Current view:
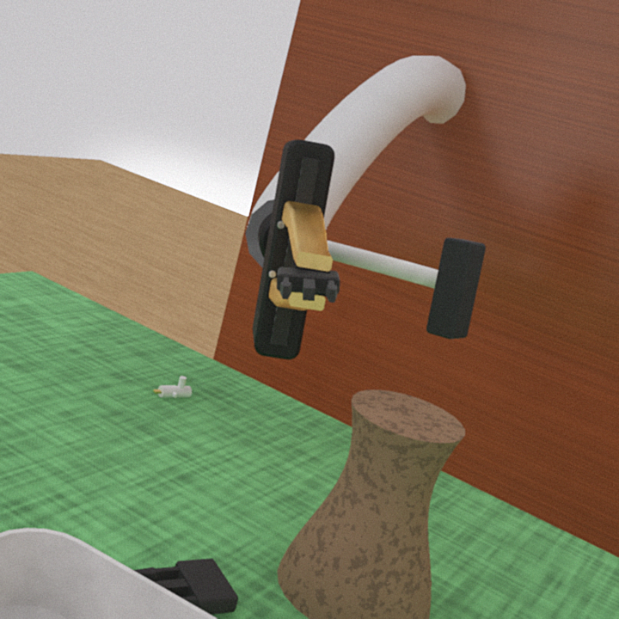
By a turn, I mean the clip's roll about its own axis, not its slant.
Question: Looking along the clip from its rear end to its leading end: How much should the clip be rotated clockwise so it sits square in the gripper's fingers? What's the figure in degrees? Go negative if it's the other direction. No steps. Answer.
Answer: -6
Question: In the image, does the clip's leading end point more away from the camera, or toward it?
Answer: toward
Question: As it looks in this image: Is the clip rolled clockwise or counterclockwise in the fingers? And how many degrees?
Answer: counterclockwise, 6°
